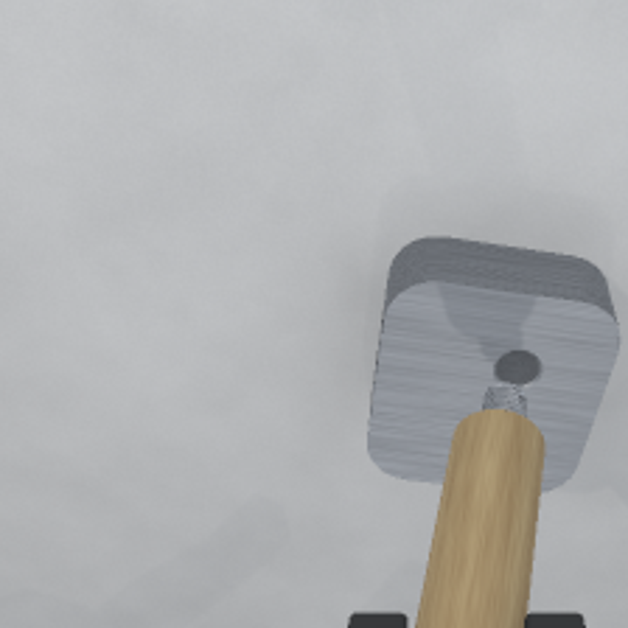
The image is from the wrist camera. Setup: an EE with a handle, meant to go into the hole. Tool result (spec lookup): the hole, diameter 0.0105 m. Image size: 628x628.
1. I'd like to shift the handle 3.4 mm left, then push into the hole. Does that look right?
No. That move goes the wrong way. Tilt the handle's back end 8 degrees right, pivoting on its tip. Move the handle 3.4 mm right. Then slide it straight in.

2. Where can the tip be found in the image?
(505, 398)

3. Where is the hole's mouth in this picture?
(517, 370)

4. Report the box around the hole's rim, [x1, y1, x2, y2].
[495, 352, 539, 387]

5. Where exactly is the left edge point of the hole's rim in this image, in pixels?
(495, 372)

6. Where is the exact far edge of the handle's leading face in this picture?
(507, 414)

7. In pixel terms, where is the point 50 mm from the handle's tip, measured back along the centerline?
(480, 564)

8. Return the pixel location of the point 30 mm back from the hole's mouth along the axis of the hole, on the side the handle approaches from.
(526, 455)

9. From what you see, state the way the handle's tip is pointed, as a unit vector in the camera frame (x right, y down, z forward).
[0.14, -0.66, 0.73]

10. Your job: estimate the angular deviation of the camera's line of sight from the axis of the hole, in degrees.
37 degrees

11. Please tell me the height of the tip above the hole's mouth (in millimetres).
10.0 mm

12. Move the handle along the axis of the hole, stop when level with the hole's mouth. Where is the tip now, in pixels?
(503, 372)

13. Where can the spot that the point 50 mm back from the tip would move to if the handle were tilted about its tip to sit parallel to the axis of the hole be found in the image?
(518, 566)
